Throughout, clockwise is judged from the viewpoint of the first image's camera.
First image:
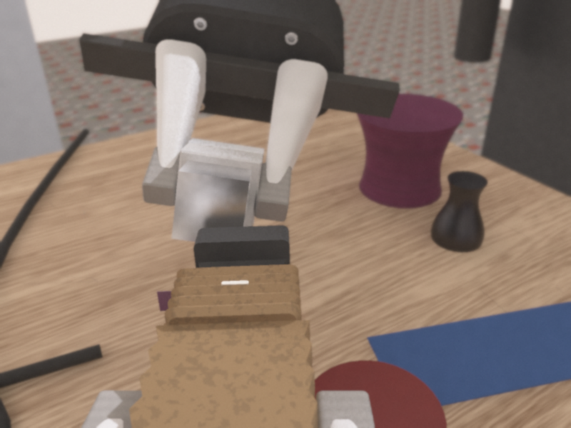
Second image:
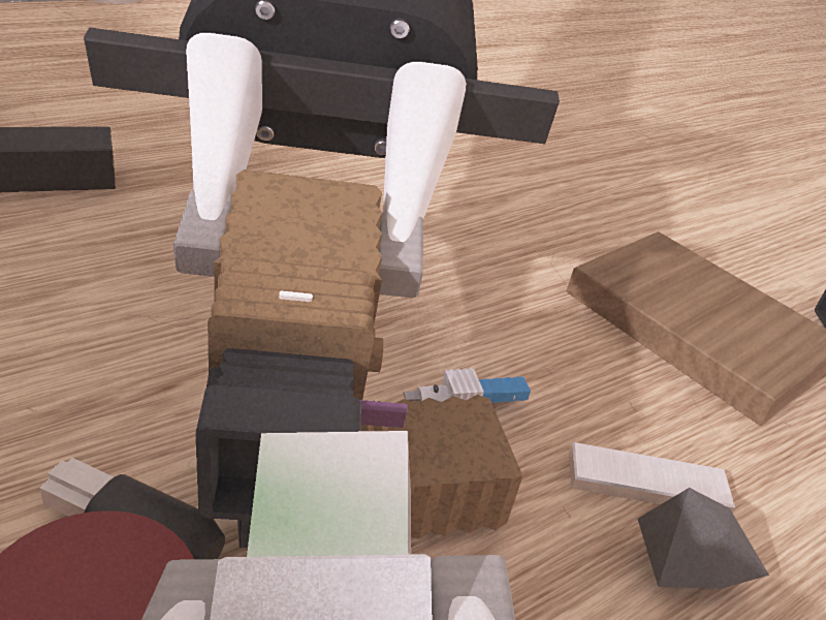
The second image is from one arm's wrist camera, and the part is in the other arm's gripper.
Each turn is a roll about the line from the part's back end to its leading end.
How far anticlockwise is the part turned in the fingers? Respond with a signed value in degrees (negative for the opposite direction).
1.2
